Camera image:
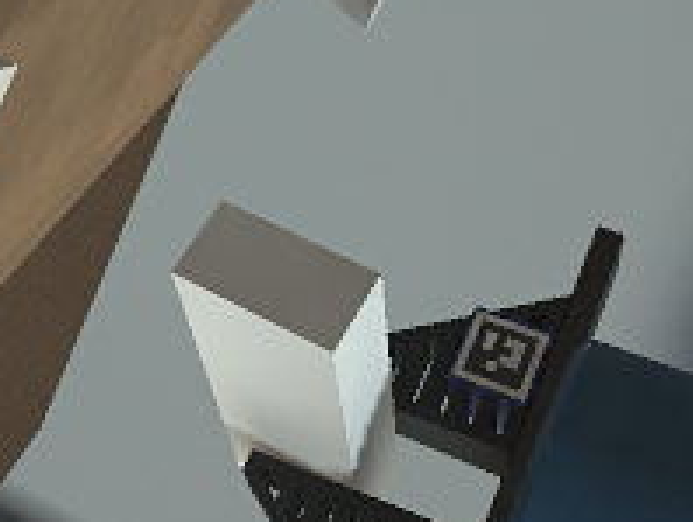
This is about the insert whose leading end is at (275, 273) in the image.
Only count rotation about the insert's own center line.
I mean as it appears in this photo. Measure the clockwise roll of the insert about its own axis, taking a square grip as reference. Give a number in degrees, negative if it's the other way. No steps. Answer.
6
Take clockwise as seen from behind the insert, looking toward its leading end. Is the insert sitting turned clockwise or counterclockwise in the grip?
Counterclockwise
